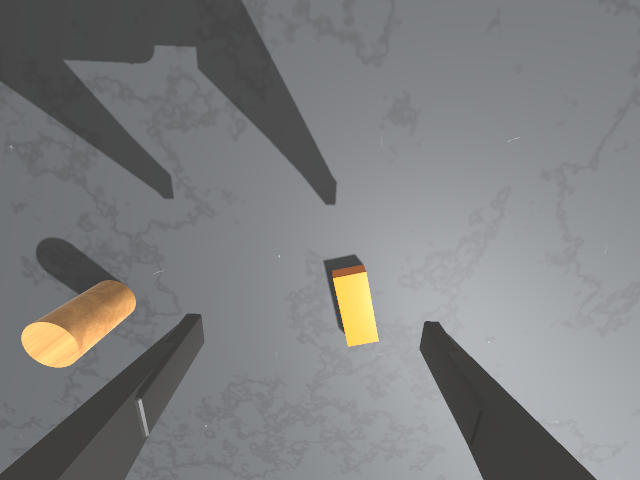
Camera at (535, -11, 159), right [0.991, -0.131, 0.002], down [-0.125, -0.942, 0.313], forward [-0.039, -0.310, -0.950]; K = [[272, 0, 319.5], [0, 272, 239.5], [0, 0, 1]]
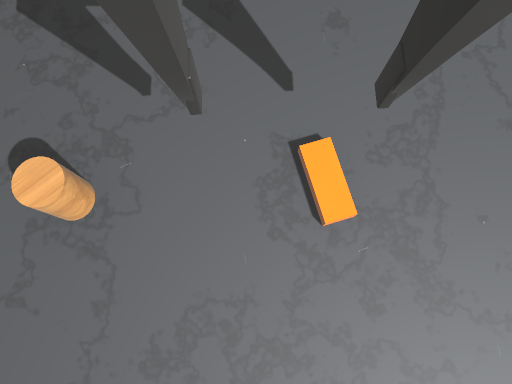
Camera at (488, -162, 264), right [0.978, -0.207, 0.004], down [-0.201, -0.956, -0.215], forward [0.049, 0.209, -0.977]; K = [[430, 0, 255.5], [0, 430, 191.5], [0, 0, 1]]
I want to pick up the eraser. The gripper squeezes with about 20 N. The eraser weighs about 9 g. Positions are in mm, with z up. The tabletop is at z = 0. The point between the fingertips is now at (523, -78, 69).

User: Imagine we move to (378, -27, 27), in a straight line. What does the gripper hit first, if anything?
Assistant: Nothing
